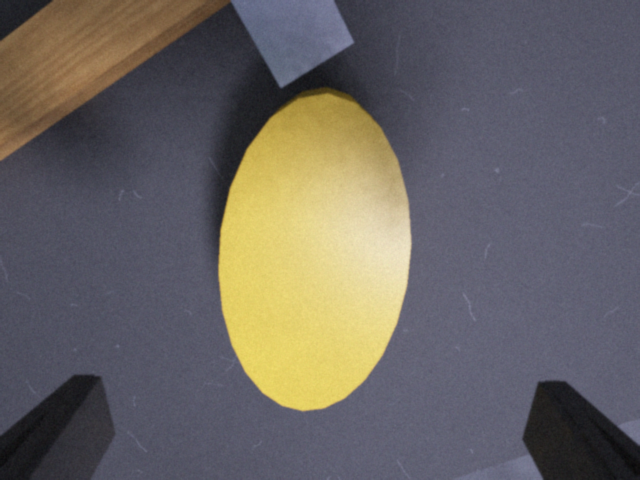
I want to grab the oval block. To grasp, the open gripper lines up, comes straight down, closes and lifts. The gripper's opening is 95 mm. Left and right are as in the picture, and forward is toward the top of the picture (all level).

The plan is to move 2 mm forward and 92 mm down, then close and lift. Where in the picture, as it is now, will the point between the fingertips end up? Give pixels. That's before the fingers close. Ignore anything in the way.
(320, 238)

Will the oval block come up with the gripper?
Yes
